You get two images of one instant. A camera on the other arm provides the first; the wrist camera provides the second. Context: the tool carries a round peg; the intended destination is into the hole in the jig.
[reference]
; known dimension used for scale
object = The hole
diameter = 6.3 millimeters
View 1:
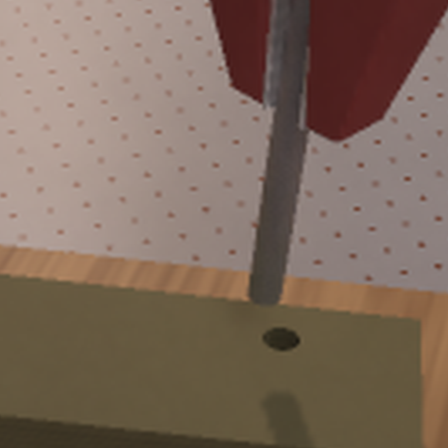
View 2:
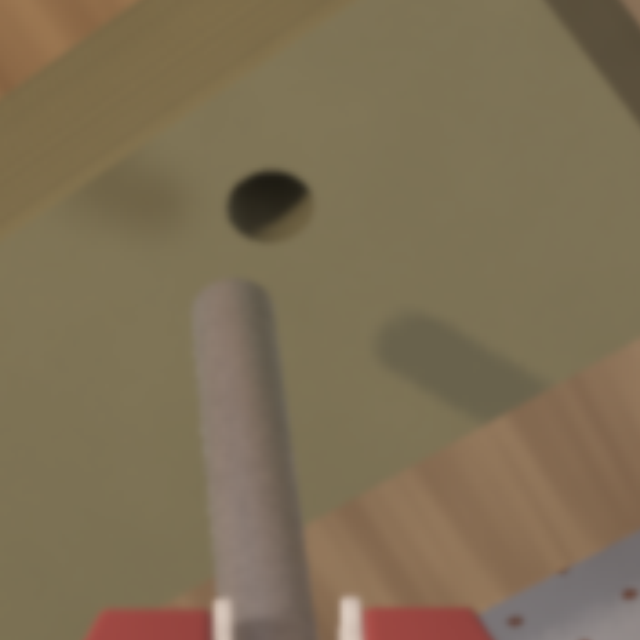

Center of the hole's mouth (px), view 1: (281, 339)
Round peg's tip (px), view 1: (264, 295)
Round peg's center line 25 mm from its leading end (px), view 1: (284, 169)
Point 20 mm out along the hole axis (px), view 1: (292, 242)
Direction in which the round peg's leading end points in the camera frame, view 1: [-0.12, 0.68, 0.72]
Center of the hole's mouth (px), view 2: (270, 207)
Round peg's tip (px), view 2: (232, 311)
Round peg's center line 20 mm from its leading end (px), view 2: (255, 510)
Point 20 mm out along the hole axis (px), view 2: (278, 391)
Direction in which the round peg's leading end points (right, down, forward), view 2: [-0.05, -0.71, 0.70]
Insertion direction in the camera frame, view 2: [0.00, -0.72, 0.70]
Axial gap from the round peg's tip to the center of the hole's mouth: 8.9 mm
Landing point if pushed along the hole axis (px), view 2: (230, 233)
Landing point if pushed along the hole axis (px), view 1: (260, 337)

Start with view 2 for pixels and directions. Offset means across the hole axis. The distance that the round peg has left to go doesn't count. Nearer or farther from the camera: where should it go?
nearer

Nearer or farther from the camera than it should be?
farther

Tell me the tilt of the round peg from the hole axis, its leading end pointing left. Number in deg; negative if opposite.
+3.1

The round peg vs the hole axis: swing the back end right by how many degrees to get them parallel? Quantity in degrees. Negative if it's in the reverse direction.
-3.1

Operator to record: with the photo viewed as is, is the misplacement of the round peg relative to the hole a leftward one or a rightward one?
Leftward

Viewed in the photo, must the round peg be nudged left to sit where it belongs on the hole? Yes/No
No
